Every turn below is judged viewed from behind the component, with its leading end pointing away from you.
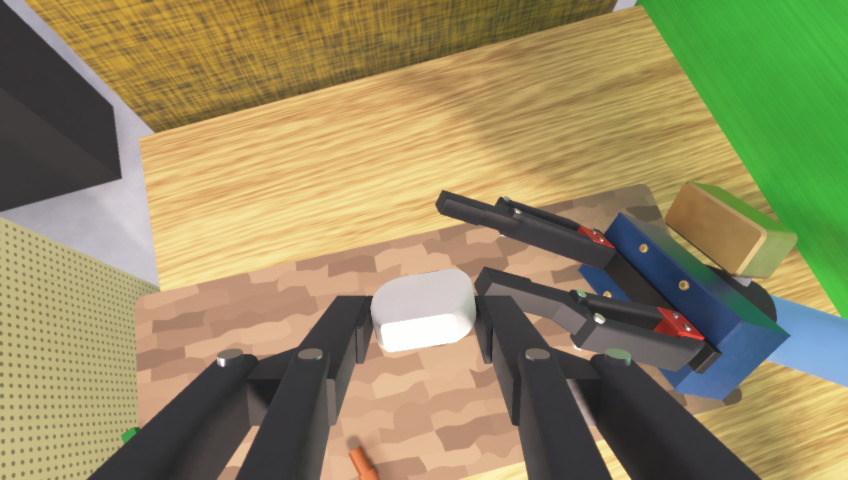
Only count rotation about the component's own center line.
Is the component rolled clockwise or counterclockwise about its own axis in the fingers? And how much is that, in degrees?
counterclockwise, 11 deg
